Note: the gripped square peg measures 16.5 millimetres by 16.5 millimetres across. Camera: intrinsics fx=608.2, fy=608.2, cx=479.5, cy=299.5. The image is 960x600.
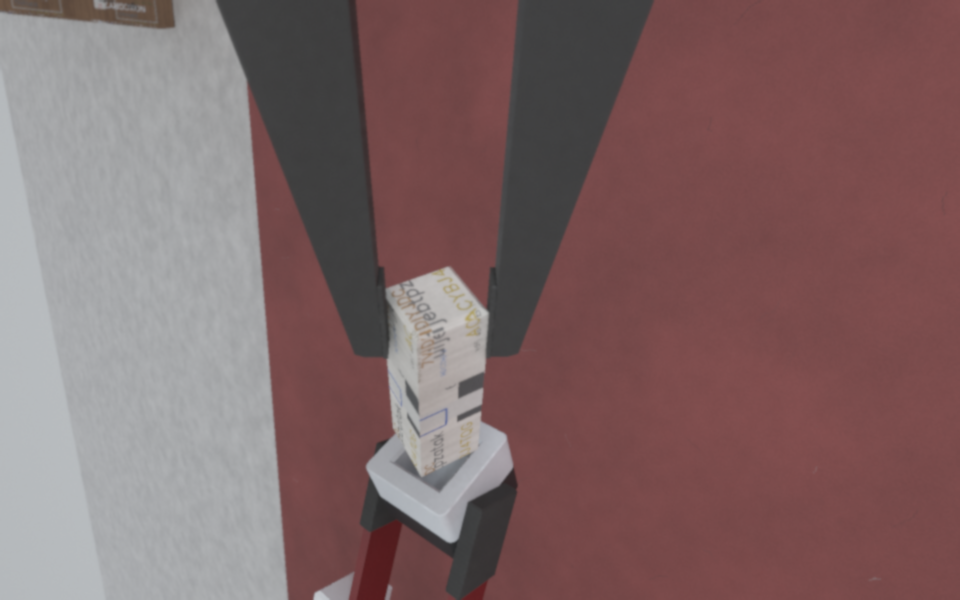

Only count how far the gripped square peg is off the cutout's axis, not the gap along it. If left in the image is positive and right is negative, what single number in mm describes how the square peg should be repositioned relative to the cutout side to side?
+0.7 mm

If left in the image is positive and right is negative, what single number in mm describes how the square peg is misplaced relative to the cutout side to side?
-0.7 mm
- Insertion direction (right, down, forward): [0.17, 0.75, 0.64]
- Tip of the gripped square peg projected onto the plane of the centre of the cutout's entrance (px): (440, 454)

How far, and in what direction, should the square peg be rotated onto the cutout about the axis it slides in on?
21.7 degrees counterclockwise

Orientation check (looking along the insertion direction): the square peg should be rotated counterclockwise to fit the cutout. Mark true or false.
True

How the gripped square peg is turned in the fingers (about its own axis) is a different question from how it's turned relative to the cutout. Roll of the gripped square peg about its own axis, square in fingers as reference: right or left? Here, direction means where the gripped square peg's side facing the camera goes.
Right

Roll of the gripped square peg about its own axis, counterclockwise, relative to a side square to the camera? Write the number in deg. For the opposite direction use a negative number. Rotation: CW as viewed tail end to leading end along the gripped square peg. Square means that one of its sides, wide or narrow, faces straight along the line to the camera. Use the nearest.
+27.8

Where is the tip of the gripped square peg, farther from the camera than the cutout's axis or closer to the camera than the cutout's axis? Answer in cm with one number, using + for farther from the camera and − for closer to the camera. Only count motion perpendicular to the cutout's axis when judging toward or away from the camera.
-0.16

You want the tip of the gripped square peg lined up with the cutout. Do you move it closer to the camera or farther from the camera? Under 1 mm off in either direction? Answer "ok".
Farther

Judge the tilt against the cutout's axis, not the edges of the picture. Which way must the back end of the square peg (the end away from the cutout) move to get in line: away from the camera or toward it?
Away from the camera

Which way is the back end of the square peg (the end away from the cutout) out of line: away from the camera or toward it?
Toward it
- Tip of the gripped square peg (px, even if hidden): (435, 441)
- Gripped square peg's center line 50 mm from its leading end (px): (434, 308)
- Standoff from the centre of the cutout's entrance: 0.61 cm

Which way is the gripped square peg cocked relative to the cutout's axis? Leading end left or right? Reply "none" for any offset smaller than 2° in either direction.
Left
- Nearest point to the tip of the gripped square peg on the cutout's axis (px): (431, 437)
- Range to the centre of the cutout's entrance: 17.2 cm
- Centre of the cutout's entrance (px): (436, 451)
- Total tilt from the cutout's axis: 13.3°
